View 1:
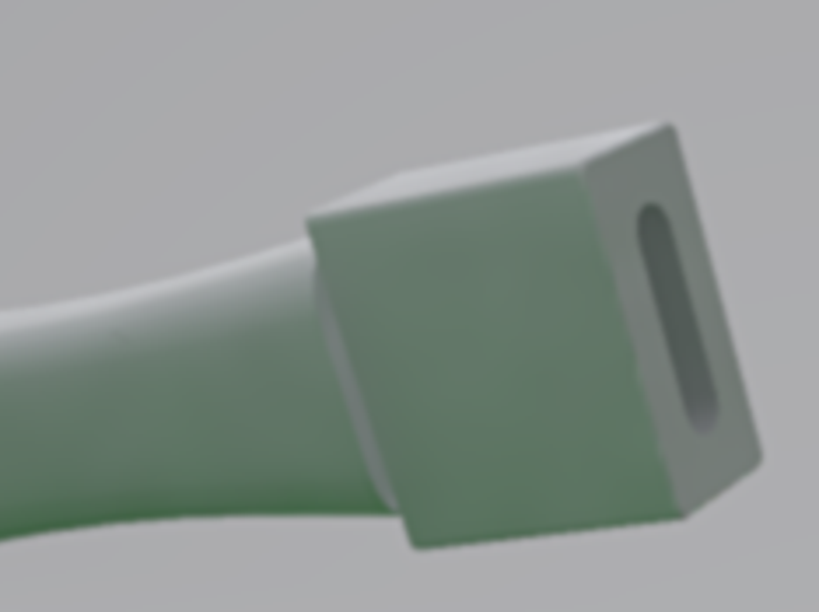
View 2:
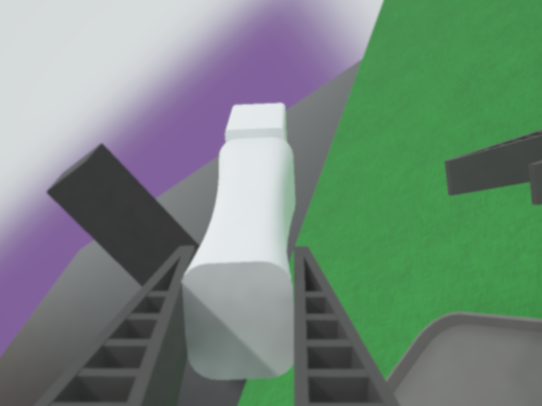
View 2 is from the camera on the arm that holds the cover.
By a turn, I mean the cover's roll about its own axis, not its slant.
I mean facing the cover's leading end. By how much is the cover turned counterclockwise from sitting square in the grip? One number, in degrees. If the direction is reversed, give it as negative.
-3
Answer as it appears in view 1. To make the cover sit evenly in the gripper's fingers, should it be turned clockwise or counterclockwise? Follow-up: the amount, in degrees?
3° counterclockwise
